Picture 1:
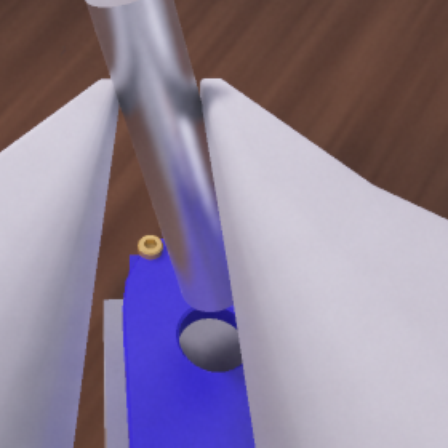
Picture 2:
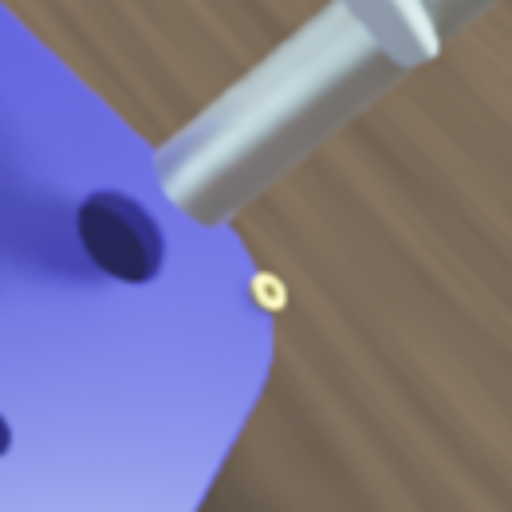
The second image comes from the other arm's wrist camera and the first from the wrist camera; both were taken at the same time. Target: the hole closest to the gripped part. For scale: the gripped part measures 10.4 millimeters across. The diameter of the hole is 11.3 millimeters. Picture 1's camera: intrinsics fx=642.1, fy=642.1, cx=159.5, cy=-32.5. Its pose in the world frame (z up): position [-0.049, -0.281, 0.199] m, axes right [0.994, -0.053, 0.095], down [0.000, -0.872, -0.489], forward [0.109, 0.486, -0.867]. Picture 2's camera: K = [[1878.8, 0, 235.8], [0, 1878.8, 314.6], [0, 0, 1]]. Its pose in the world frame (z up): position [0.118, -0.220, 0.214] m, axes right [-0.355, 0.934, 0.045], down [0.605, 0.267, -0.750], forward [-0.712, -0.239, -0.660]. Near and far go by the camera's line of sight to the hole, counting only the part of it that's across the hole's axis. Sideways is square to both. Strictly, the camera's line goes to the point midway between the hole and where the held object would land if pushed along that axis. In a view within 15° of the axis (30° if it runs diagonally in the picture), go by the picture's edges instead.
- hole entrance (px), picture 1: (214, 335)
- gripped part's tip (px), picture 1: (214, 281)
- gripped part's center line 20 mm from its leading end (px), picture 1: (183, 177)
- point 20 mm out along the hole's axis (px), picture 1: (225, 238)
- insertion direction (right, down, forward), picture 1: [-0.04, 0.92, 0.39]
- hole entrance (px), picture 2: (122, 235)
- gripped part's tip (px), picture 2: (188, 188)
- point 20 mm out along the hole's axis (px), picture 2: (233, 146)
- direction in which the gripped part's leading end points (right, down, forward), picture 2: [-0.71, 0.56, 0.43]
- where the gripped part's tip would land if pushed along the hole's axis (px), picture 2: (130, 235)
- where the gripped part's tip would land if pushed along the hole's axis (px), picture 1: (208, 332)
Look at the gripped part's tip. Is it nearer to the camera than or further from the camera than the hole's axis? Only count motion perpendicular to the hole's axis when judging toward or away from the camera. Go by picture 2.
further
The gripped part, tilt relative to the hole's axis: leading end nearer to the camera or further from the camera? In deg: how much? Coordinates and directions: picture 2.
nearer, 17°
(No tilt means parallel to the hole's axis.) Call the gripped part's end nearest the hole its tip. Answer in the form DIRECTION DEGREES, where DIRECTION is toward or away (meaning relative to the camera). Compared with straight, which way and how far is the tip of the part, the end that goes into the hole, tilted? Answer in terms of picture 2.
toward 17
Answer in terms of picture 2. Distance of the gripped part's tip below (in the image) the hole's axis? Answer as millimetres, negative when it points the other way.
1
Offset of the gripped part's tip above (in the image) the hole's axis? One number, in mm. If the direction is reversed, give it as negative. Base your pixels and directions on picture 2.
-1
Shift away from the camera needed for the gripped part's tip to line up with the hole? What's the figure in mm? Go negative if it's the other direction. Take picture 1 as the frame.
0
